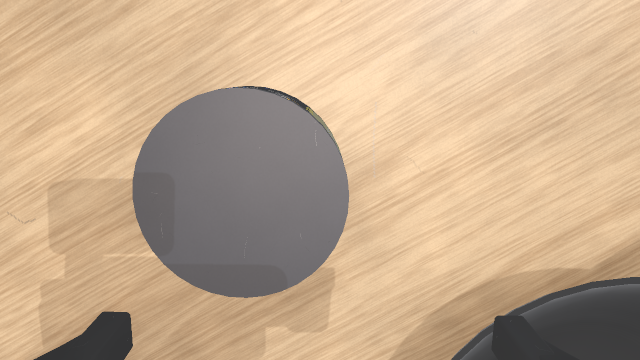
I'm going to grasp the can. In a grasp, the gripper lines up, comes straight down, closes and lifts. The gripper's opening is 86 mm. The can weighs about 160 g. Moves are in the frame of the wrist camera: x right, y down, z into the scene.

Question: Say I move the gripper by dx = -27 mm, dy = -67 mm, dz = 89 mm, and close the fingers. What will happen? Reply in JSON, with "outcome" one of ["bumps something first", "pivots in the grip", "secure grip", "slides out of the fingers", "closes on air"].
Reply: {"outcome": "slides out of the fingers"}
